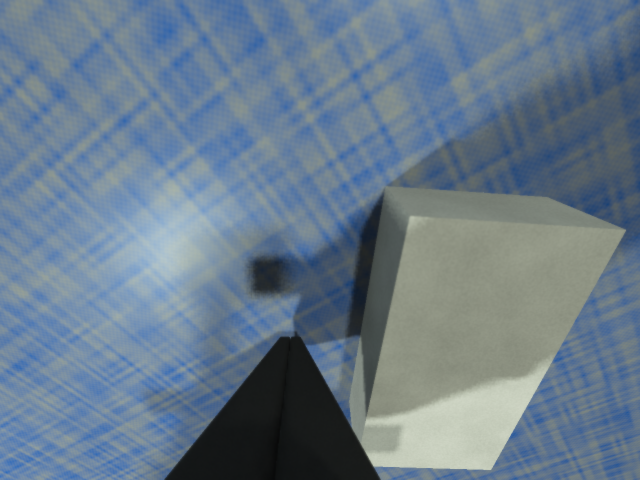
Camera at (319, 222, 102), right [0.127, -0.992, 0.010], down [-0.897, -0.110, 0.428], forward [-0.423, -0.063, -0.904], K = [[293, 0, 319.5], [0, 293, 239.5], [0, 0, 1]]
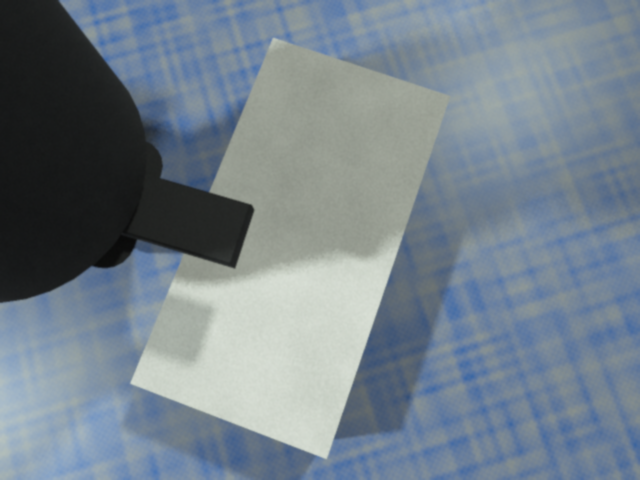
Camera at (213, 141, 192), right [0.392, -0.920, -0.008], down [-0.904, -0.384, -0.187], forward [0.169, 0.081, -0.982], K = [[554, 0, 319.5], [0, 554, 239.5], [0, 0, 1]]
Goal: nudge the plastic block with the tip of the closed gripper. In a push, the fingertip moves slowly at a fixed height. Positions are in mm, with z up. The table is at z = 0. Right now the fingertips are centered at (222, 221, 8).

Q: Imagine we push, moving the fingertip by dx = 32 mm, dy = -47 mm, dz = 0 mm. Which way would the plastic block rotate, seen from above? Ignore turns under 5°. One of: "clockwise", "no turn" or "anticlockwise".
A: clockwise
